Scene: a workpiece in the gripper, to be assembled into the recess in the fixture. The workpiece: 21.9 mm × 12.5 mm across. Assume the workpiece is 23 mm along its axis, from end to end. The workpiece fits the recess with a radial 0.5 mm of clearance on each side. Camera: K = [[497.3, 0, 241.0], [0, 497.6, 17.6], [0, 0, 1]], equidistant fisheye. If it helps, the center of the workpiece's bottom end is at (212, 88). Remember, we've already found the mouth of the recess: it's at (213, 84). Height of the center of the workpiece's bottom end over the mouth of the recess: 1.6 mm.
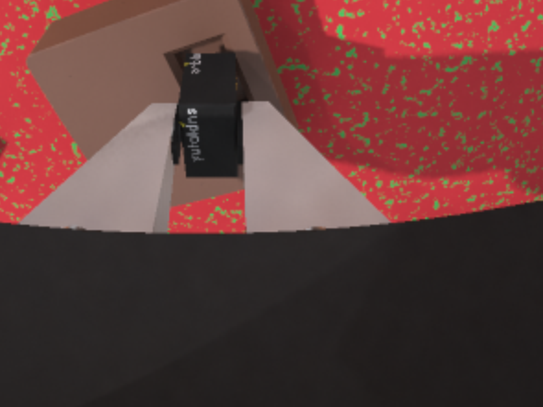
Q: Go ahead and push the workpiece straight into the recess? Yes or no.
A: No. Roll the workpiece 19° counterclockwise, as seen from its rear end. Then push it straight in.
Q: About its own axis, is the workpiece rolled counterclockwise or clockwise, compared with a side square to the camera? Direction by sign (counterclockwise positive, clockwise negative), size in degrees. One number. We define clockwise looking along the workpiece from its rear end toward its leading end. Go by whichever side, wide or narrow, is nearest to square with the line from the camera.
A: +5
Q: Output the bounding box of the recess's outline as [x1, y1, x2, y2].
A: [172, 41, 250, 123]
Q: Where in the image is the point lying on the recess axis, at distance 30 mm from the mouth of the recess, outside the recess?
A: (208, 159)
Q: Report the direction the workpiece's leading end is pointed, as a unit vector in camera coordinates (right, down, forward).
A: [-0.02, -0.43, 0.90]
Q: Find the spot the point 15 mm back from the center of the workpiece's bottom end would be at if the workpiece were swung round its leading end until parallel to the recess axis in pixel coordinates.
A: (210, 122)
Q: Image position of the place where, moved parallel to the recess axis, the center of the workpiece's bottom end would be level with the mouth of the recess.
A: (212, 84)
